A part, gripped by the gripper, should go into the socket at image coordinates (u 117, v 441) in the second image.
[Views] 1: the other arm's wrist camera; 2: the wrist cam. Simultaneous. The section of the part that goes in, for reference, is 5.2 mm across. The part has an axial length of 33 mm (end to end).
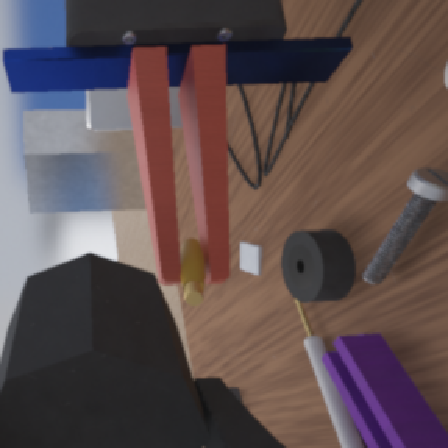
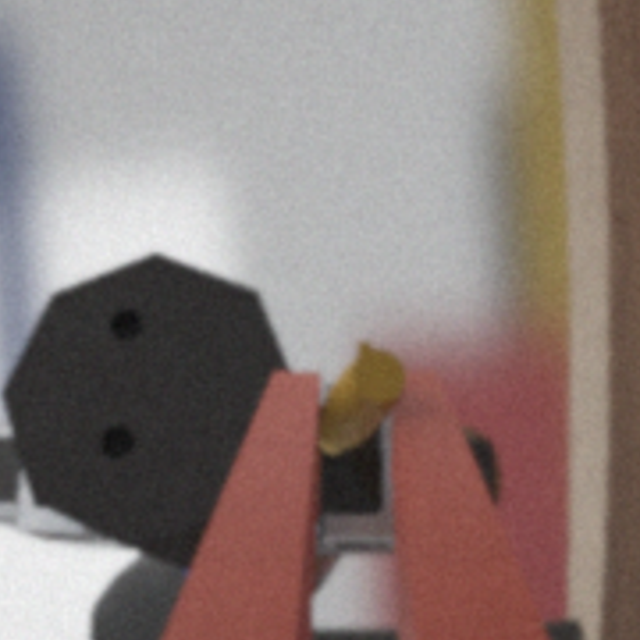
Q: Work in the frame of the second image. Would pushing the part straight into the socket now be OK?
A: No. Tilt the part's back end 11° left, pivoting on its tip. Shift the part 34 mm left and 1 mm down in the image. Then push it straight in.
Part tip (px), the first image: (194, 299)
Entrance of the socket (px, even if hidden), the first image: (78, 303)
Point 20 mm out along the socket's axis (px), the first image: (78, 267)
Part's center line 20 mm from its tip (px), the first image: (192, 264)
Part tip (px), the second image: (332, 436)
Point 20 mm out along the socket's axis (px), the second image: (80, 410)
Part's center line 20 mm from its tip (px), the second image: (357, 403)
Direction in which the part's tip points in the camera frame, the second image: [-0.19, 0.30, 0.94]
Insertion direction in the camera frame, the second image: [0.00, 0.30, 0.95]
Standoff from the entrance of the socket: 2 mm
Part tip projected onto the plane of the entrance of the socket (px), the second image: (333, 438)
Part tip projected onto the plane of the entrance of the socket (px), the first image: (195, 302)
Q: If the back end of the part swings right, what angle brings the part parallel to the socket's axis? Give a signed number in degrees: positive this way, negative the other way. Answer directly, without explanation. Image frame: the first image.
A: -11
